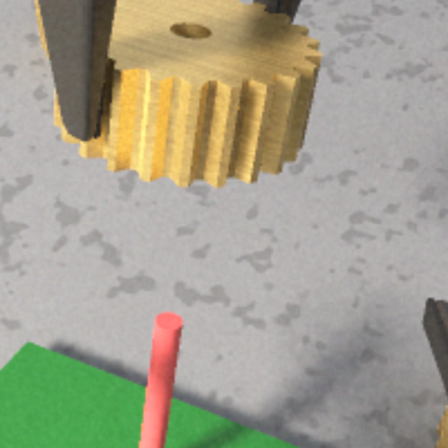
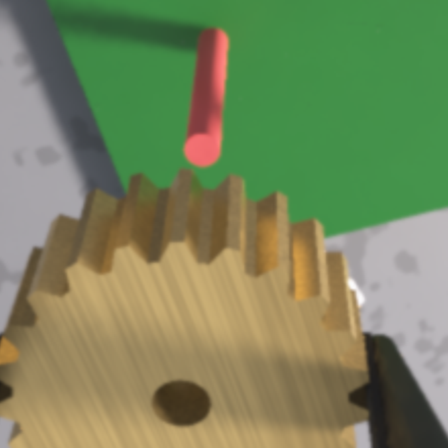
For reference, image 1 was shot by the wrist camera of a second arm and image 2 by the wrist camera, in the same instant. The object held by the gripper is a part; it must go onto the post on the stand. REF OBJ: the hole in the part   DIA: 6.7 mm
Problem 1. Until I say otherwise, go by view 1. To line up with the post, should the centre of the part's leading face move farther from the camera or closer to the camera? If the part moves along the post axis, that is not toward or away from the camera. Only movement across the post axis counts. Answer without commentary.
closer

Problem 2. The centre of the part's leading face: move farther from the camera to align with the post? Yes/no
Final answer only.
no

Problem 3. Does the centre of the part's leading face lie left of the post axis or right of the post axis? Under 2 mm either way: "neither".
left

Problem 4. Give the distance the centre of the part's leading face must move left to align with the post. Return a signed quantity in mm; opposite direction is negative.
-2.6
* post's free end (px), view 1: [169, 320]
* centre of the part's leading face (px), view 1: [179, 123]
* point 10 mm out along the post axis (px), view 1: [174, 279]
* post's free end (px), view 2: [202, 150]
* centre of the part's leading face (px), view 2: [189, 320]
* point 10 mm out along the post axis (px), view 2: [199, 180]
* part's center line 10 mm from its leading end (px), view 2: [184, 369]
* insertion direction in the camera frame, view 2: [0.00, -0.55, 0.83]
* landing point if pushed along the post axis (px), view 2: [203, 168]
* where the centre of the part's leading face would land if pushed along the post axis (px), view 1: [156, 313]
